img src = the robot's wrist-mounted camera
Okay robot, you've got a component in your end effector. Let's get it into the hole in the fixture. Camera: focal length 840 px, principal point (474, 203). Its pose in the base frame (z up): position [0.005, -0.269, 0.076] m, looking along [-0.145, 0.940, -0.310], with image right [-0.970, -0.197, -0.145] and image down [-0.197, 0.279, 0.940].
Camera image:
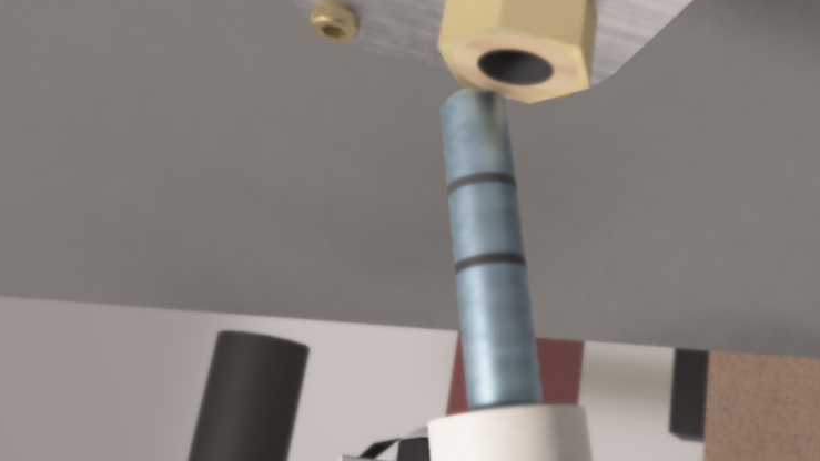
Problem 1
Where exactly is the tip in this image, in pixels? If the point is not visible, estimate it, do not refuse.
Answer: (472, 98)

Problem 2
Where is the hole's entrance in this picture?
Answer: (515, 67)

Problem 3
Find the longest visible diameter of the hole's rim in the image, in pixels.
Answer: 78 px

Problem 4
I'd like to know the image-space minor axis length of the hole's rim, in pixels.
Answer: 36 px

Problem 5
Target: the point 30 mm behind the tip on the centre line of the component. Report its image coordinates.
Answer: (506, 416)

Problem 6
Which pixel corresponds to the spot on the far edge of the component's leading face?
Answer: (471, 108)

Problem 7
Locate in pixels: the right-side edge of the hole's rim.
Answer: (553, 73)

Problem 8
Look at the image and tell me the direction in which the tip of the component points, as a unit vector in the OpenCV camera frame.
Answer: [-0.10, -0.94, 0.34]

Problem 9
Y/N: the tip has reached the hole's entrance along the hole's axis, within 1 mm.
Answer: Yes

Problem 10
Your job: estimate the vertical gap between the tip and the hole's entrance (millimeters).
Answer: 0.7 mm

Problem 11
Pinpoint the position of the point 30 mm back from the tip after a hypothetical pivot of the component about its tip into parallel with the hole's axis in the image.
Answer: (420, 415)

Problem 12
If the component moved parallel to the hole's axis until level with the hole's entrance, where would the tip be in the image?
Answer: (473, 91)

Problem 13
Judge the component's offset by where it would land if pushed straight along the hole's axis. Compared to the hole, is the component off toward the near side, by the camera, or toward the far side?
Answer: Toward the far side, 6.2 mm.

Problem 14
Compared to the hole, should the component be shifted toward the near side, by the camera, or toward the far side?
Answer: Toward the near side, 6.2 mm.

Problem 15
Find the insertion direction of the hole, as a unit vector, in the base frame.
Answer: [0.00, 0.00, -1.00]

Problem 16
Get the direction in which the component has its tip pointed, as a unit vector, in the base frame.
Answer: [0.23, 0.07, -0.97]

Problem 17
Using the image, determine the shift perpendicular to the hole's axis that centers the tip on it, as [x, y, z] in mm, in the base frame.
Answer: [-2.5, -6.7, 0.0]

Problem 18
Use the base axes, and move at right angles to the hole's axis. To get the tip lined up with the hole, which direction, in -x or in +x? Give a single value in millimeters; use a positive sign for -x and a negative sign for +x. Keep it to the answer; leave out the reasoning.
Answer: 2.5

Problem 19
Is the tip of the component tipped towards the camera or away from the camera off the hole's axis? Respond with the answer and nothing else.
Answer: Away

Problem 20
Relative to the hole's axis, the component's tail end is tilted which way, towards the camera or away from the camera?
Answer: Towards

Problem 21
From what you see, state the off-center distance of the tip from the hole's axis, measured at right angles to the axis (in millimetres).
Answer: 7.2 mm
